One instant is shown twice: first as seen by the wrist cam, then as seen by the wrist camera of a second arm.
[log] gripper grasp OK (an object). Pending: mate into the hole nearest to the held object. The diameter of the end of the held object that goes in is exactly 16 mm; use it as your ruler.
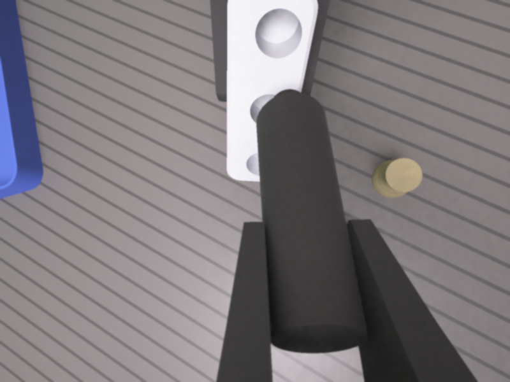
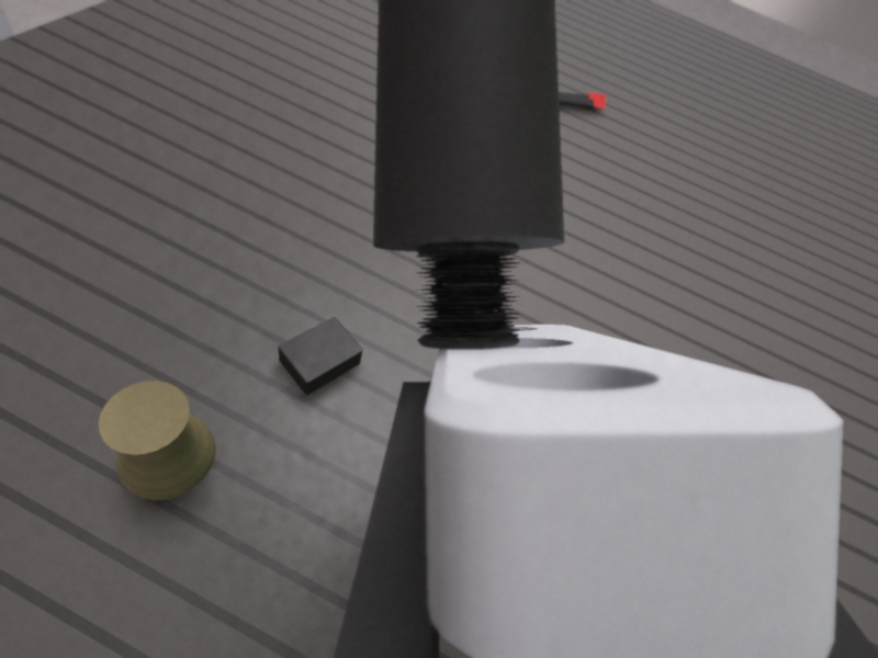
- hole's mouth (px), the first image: (268, 111)
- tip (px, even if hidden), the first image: (288, 104)
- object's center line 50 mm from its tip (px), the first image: (298, 187)
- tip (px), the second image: (468, 344)
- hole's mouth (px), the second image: (518, 342)
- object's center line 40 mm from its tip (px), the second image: (466, 72)
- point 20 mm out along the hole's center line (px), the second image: (517, 216)
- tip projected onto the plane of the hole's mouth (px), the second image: (468, 345)
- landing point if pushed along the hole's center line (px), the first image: (288, 104)
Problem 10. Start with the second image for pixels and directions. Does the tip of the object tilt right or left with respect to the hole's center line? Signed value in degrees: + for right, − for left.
0
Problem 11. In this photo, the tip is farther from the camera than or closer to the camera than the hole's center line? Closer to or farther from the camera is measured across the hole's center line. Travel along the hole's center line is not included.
closer
